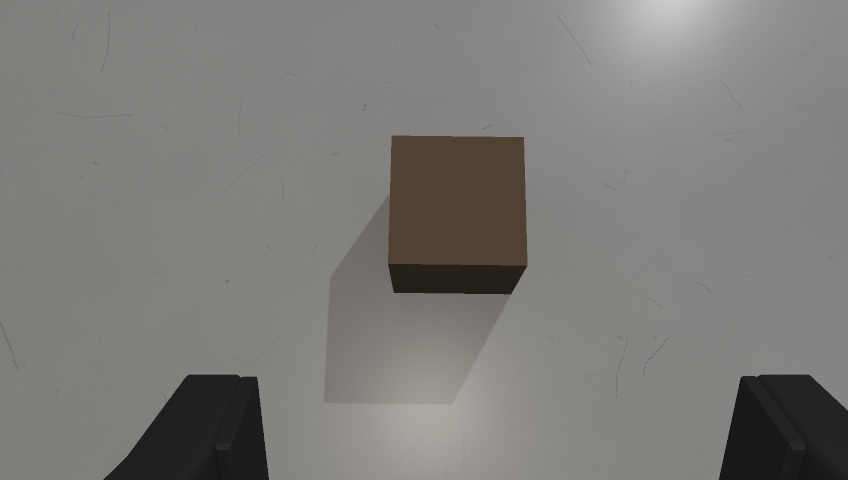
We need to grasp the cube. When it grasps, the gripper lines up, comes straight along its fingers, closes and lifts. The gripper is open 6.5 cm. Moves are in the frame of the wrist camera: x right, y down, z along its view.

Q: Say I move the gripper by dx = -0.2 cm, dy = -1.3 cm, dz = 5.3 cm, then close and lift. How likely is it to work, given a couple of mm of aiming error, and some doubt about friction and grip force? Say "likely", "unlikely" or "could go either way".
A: unlikely

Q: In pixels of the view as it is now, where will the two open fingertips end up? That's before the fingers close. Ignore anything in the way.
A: (311, 313) and (612, 313)

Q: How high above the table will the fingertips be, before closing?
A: 2.0 cm

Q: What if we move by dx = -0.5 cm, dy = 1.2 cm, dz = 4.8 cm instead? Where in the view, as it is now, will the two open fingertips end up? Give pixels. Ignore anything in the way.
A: (292, 436) and (603, 436)

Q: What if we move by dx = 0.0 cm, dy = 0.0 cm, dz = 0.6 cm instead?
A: (274, 432) and (708, 432)
